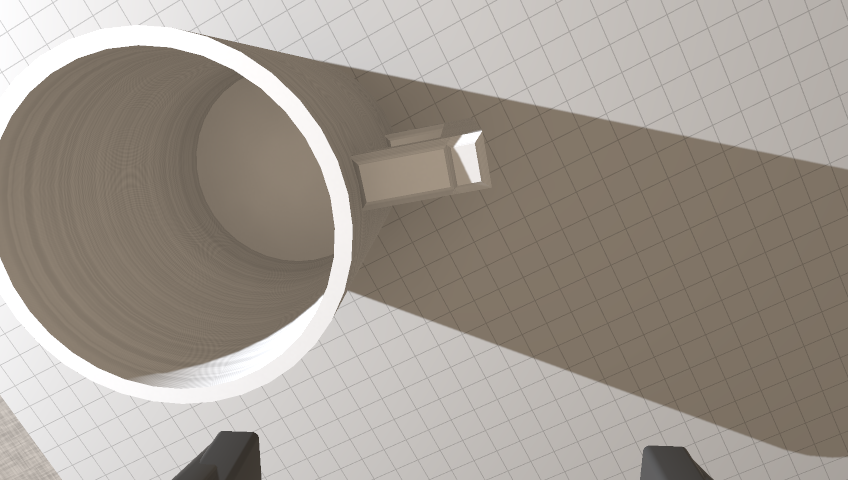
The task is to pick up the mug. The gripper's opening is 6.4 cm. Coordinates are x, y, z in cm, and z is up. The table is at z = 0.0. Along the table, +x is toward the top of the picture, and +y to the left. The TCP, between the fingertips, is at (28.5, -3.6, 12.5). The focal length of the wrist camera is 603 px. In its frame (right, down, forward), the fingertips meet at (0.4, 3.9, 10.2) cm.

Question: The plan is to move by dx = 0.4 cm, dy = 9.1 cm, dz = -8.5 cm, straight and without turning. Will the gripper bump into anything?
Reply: Yes.
